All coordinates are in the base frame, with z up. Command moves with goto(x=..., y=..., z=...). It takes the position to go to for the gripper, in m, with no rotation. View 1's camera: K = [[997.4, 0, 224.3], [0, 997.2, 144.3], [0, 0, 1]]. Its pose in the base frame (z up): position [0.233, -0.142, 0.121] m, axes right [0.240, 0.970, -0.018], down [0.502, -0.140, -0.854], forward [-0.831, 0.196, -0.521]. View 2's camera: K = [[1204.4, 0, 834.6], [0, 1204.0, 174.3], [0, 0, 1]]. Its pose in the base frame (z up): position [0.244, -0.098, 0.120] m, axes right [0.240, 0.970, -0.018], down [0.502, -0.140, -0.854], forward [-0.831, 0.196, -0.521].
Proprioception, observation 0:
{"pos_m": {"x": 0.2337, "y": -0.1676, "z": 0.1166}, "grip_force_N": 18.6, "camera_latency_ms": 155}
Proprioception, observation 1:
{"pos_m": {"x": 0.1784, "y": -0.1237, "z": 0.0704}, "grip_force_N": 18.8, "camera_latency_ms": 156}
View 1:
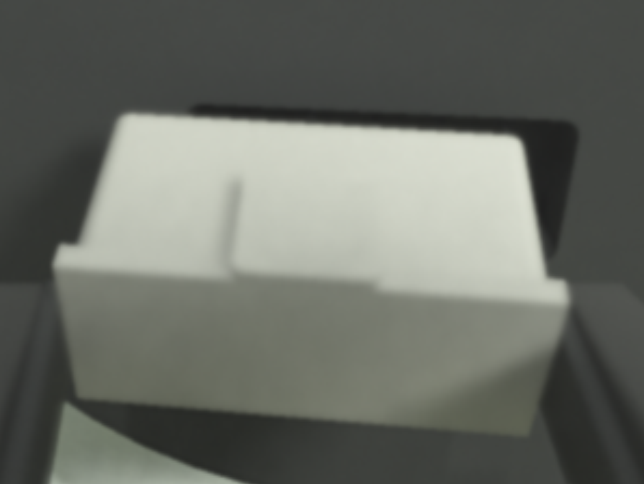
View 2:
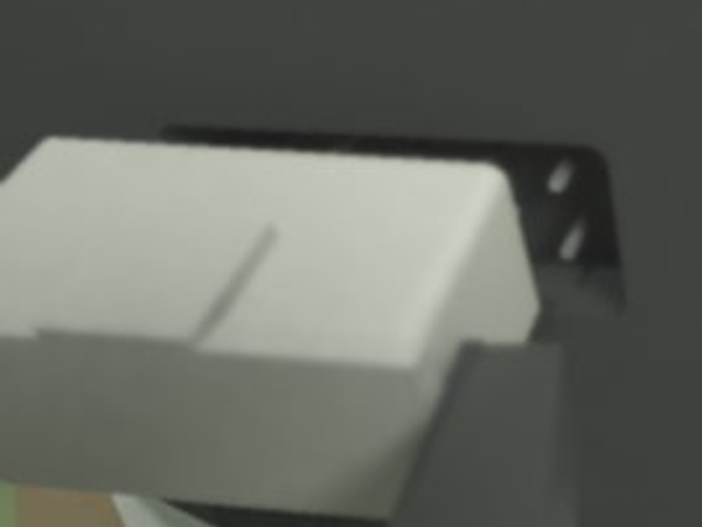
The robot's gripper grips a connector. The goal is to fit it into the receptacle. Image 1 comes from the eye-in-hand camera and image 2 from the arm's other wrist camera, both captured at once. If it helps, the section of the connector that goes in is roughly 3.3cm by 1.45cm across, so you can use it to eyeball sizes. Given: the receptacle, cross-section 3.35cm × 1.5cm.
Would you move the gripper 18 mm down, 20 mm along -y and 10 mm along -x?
goto(x=0.1684, y=-0.1437, z=0.0524)
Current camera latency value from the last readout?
156 ms
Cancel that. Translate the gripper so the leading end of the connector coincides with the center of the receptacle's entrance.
goto(x=0.1769, y=-0.1175, z=0.0688)
